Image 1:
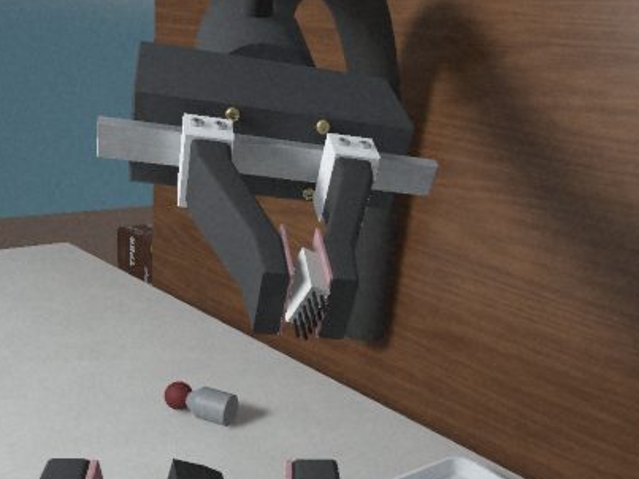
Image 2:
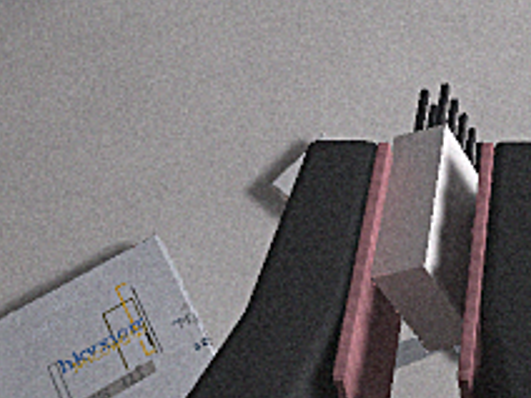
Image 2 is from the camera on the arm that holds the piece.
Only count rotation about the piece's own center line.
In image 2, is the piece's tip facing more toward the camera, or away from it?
away
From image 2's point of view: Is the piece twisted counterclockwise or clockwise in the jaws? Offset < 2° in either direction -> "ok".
counterclockwise
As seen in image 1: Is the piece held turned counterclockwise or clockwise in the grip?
clockwise
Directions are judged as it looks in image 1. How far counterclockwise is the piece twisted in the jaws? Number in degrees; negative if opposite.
-19
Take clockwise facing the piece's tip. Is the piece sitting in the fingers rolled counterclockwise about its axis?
no
